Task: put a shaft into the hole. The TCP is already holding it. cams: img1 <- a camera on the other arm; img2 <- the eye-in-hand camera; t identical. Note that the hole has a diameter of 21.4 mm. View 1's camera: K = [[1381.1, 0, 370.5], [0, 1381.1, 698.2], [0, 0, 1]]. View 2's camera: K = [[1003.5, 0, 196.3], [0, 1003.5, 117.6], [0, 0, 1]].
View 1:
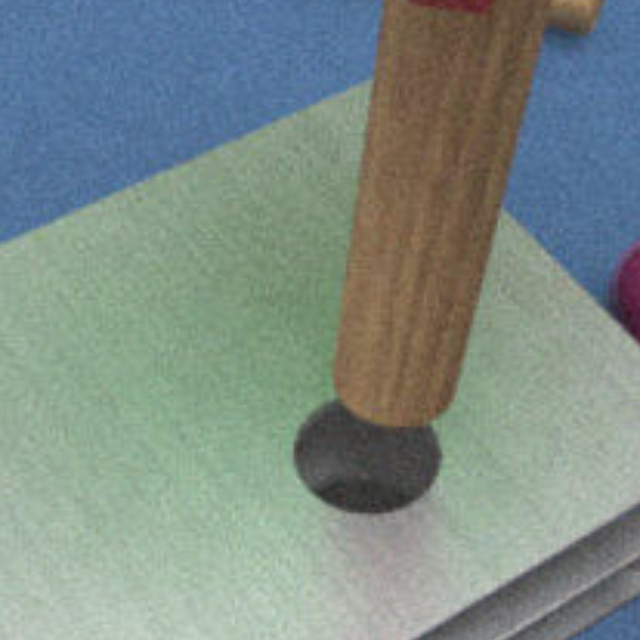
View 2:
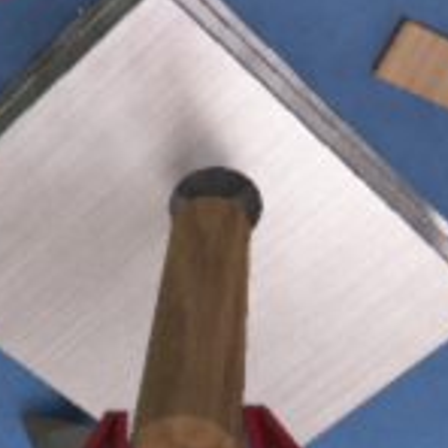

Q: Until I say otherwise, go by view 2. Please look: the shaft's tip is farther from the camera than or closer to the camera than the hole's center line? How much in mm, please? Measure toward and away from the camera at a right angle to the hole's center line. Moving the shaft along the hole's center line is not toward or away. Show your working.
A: View 2: tip at [211, 228], hole at [215, 208]
View 1: tip at [392, 388], hole at [367, 453]
Let g be the gap along the axis, d the offset away from view 2's camera, and s the offset to the right in view 2
s ≈ -1.5 mm
In view 2 it looks 4.2 mm out along the axis: 0.52 g + 0.86 d + 0.01 s = 4.2
In view 1 it looks 2.8 mm across the axis (right is positive): -1.0 d = 2.8
Solving: g = 12.7 mm, d = -2.8 mm
Answer: 2.8 mm closer
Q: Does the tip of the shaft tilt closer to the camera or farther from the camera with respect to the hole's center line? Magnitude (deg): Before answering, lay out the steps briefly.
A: Tip at [211, 228]
50 mm back along its center line: [194, 371]
If it were straight, that would be at [227, 387]
The difference has a component of 17.6 px closer to the camera
At about 4.68 px/mm, that's 17.6 / 4.68 = 3.8 mm
Its back end leans asin(3.8 / 50) = 4° that way, so its tip points farther from the camera
Answer: 4° farther
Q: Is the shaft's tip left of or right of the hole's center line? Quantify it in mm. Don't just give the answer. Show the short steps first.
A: Tip at [211, 228], hole at [215, 208]
Gap along the axis ≈ 12.8 mm
Pushed straight in, it lands at [208, 198]
Its miss has a component of 6.5 px left
Scale that way ≈ 4.44 px/mm
Offset = 6.5 / 4.44 = 1.5 mm
Answer: 1.5 mm left
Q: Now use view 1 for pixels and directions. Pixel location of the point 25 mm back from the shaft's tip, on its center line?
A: [421, 238]
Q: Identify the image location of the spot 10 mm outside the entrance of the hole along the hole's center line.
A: [370, 408]
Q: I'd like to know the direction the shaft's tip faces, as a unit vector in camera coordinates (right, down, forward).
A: [-0.13, 0.54, 0.83]
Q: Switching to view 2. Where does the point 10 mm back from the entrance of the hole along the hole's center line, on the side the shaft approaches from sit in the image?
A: [218, 232]
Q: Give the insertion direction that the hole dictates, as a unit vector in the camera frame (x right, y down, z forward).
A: [-0.04, -0.44, 0.90]
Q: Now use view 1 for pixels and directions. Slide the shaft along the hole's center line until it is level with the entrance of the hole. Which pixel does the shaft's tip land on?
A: [387, 446]
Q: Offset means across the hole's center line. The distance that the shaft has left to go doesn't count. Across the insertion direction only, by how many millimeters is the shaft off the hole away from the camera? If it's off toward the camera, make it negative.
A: +1.5 mm
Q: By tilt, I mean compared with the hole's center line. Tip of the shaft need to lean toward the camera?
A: No
